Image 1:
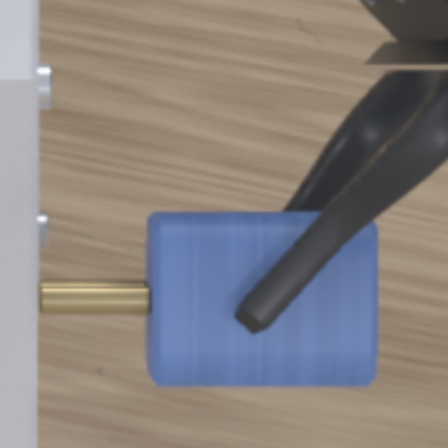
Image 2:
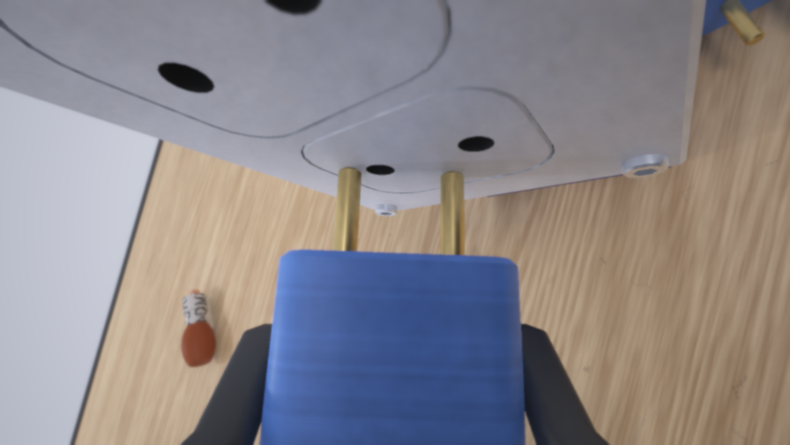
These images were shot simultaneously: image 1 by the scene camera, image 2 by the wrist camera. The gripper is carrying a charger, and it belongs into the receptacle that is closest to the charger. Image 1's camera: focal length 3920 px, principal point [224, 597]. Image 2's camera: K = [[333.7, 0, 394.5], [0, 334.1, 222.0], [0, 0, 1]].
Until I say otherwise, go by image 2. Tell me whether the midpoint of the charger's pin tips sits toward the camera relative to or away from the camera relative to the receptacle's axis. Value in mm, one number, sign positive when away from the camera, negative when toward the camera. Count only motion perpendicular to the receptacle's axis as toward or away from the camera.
6.2
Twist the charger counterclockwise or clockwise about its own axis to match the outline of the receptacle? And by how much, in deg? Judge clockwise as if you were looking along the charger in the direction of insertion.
Counterclockwise, 39.1 degrees
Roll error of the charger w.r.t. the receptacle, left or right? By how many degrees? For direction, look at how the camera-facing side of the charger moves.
Right, 39.1 degrees
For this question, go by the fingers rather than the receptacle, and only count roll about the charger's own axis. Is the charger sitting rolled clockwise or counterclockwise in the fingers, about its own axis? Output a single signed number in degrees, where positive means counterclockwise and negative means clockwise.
-0.6
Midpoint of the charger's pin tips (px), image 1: [38, 296]
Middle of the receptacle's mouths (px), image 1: [37, 253]
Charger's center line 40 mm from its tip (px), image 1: [307, 297]
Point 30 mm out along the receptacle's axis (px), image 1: [238, 253]
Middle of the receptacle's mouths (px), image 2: [423, 158]
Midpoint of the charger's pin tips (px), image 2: [401, 172]
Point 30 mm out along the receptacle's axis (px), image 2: [419, 347]
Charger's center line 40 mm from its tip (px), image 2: [393, 407]
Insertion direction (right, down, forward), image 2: [0.04, -0.98, 0.21]
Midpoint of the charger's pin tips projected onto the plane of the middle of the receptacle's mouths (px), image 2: [401, 171]
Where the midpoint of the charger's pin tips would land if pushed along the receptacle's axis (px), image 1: [37, 296]
